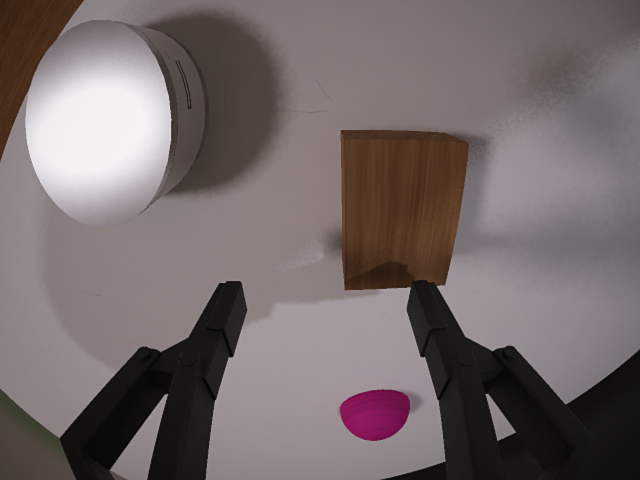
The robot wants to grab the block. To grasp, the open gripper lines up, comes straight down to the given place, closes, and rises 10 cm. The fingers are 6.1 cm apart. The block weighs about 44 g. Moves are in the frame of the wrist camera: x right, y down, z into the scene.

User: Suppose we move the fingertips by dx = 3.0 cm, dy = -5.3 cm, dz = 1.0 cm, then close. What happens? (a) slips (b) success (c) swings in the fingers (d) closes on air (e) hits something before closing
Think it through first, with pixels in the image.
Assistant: Open fingertips: [326, 159] and [465, 164]
Their height above the table: 0.8 cm
Way in: clear.
The fingers overlap it by 1.7 cm from their tips.
Width at the pads: 4.5 cm
Once gripped, the pads press on it head-on.
Weight: about 44 g
Center of mass: [397, 209], 2.0 cm horizontally from the middle of where it's gripped
The pads can hold that.
Answer: b
